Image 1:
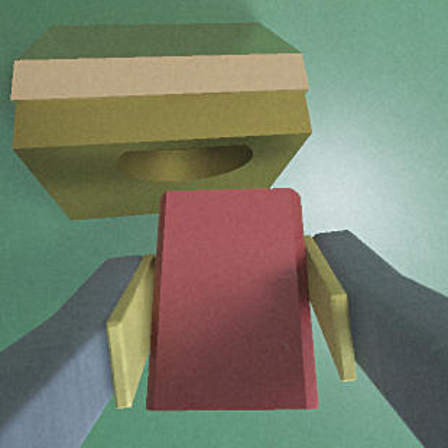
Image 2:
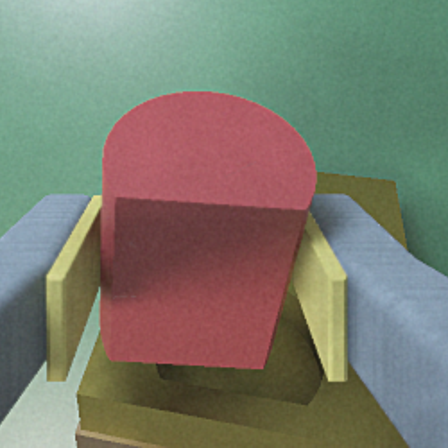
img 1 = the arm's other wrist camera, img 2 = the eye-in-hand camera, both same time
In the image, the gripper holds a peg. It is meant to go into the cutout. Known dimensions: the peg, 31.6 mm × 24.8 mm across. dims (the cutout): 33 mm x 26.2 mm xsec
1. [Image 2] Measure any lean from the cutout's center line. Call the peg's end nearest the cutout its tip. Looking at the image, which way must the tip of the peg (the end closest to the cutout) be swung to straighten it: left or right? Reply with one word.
right
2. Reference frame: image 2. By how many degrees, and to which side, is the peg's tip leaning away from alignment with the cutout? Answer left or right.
6 degrees, left
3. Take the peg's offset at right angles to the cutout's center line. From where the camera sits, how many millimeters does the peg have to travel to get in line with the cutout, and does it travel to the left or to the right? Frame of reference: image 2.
10 mm, to the right
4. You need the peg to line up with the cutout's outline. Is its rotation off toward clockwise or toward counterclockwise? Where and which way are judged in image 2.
It's off toward counterclockwise.
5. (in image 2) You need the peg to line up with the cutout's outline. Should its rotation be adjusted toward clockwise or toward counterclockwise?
It should be adjusted toward clockwise.
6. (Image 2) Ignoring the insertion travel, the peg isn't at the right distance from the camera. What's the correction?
Move it farther from the camera.
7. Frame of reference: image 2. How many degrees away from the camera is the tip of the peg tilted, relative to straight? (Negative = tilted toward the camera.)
5°
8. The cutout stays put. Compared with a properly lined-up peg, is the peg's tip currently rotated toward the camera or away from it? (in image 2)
The tip is rotated 5° away from the camera.
